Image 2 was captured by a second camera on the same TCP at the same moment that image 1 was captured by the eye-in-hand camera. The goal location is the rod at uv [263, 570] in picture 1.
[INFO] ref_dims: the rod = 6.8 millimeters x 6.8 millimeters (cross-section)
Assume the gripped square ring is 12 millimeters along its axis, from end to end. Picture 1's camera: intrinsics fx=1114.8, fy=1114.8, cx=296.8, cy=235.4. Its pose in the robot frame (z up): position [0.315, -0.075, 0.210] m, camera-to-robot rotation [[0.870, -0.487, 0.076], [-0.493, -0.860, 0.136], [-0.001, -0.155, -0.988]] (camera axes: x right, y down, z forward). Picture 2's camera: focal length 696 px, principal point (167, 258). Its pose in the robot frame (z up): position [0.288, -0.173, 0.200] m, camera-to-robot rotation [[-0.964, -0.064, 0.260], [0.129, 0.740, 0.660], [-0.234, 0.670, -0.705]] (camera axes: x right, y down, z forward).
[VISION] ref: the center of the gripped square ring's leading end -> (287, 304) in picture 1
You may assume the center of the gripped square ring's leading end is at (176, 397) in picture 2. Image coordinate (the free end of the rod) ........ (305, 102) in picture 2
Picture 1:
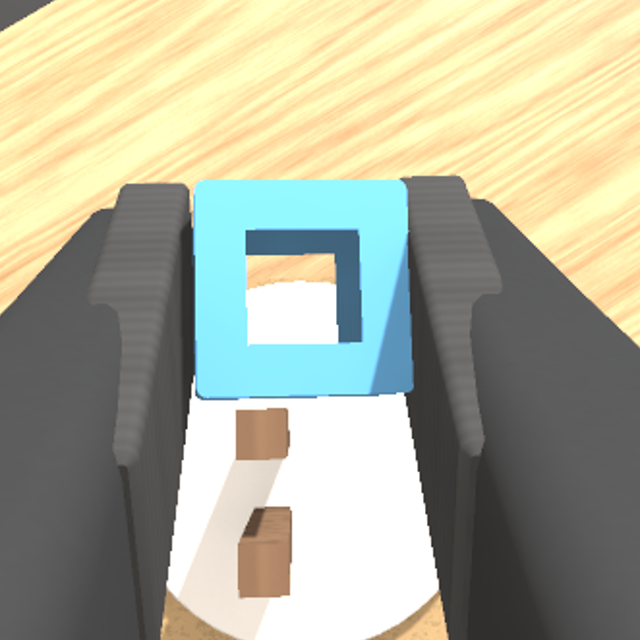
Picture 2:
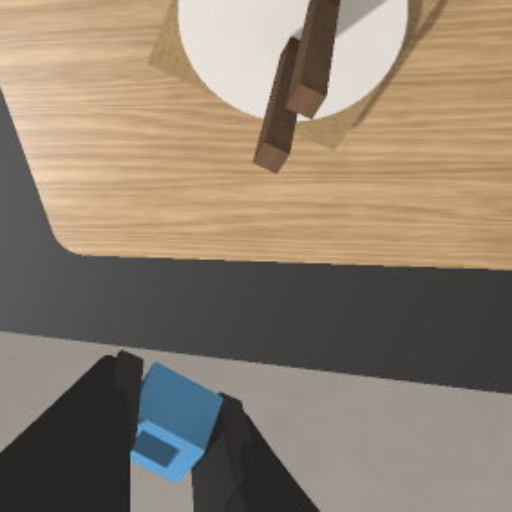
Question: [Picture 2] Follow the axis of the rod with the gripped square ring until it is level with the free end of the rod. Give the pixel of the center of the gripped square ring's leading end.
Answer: (236, 182)
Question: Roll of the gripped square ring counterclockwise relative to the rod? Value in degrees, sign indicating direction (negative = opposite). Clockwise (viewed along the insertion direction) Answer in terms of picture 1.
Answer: 0.0
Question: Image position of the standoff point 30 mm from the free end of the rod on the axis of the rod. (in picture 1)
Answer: (255, 610)
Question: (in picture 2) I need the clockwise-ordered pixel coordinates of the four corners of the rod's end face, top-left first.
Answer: (299, 83), (326, 96), (311, 119), (285, 107)
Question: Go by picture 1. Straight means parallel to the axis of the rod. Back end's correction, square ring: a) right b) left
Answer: b
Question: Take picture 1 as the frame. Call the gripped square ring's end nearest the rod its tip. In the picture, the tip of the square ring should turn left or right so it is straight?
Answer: right
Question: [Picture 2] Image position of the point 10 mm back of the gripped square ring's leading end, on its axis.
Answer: (158, 440)
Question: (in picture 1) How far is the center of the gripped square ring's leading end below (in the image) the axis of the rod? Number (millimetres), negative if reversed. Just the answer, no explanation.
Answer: -29
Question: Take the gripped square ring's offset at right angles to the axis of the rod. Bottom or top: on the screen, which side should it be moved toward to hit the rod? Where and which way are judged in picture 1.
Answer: bottom
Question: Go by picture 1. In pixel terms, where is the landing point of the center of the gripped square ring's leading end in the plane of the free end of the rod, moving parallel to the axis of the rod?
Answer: (291, 351)
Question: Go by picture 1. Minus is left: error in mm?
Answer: 4 mm
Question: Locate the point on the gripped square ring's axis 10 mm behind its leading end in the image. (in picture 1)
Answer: (301, 289)
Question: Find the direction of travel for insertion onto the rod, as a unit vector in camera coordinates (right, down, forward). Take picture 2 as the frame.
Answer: [0.23, -0.67, 0.70]
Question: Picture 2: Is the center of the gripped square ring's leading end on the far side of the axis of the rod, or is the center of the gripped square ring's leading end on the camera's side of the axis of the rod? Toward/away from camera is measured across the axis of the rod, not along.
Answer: Far side
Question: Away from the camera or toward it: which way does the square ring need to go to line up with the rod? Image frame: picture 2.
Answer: toward
